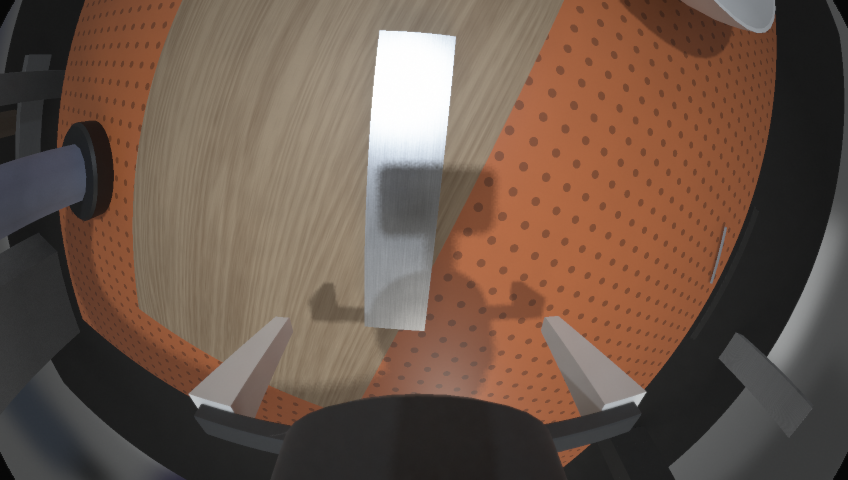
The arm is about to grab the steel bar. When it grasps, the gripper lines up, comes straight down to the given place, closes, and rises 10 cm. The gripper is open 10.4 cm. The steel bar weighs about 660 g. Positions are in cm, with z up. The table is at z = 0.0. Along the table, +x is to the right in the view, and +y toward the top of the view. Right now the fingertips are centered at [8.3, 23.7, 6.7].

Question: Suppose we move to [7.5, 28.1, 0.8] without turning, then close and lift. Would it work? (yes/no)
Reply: yes
